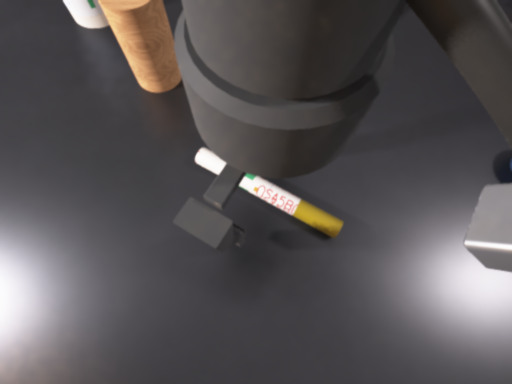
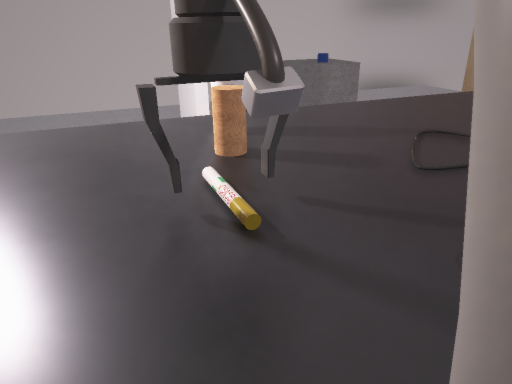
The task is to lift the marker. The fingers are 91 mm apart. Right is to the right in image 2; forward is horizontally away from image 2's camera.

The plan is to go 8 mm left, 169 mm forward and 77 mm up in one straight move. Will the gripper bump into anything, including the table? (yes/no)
no
